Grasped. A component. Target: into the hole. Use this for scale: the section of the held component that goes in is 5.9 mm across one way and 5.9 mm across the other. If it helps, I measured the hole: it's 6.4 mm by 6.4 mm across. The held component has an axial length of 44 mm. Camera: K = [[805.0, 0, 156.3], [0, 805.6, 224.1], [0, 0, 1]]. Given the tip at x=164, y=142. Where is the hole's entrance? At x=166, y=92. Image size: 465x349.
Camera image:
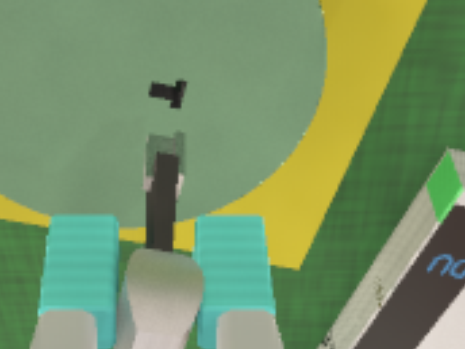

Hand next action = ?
It's lined up and straight, so slide it straight in.
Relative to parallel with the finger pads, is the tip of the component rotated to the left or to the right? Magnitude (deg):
Right, 2 deg
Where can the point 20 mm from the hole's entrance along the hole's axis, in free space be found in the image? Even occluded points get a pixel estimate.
x=163, y=161
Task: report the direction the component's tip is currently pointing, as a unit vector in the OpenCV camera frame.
[0.04, -0.68, 0.73]
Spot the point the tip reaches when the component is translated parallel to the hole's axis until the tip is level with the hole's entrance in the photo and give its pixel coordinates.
x=166, y=92
